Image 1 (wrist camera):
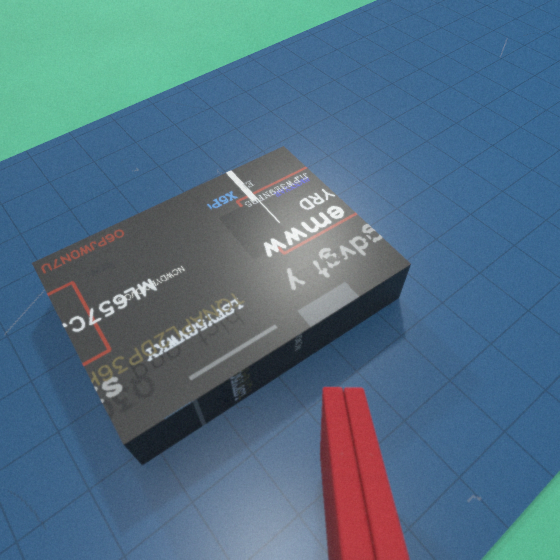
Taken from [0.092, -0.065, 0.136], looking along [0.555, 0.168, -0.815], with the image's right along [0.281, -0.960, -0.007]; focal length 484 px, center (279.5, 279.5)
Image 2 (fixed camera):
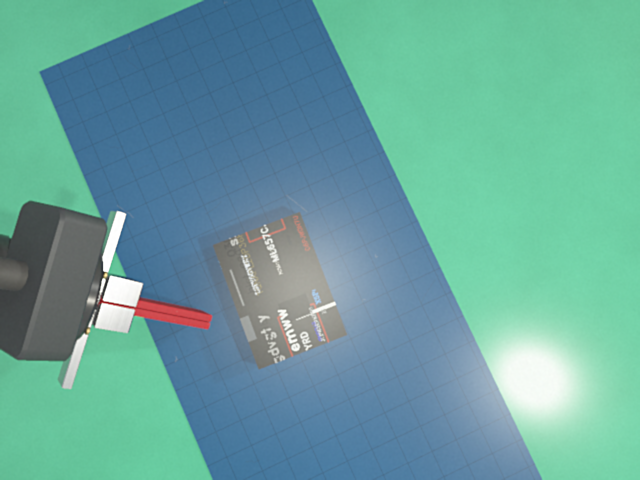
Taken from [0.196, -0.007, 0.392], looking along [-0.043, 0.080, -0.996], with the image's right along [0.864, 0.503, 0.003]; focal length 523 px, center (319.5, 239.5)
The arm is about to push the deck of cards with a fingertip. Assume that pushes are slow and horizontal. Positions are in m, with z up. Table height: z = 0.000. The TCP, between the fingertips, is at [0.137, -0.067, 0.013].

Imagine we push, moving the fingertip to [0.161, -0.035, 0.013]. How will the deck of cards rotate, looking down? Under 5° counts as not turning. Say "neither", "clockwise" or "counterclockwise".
neither
